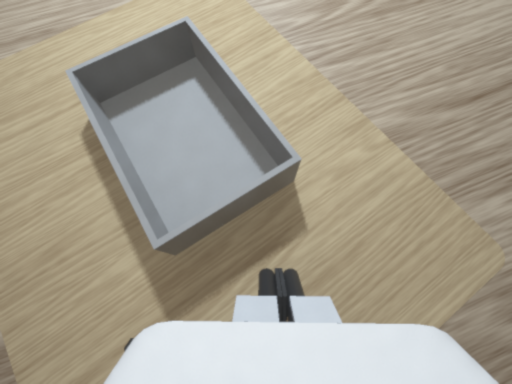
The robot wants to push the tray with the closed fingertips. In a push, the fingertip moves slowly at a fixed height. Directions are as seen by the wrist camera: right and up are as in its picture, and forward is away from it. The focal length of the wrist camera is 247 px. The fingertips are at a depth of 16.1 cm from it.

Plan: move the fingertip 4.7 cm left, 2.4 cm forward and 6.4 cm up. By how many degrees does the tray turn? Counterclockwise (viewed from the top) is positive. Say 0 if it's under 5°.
0

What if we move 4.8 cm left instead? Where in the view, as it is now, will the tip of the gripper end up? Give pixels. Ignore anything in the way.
(205, 279)
